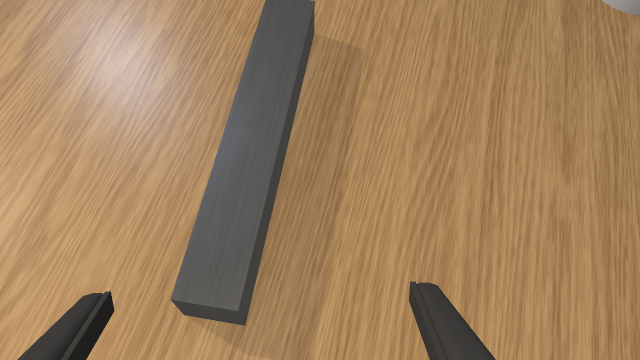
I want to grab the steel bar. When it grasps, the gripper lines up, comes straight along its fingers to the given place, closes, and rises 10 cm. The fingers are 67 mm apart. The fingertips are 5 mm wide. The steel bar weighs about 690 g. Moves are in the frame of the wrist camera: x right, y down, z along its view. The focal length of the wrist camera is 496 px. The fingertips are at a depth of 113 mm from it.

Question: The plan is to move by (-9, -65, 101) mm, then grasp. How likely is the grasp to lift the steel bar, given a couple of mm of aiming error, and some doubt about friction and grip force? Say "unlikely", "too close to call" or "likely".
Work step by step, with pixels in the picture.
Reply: Open fingertips: (191, 91) and (347, 88)
Their height above the table: 31 mm
Way in: clear.
Between the pads: nothing. They close 9 mm to the side of it.
Answer: unlikely
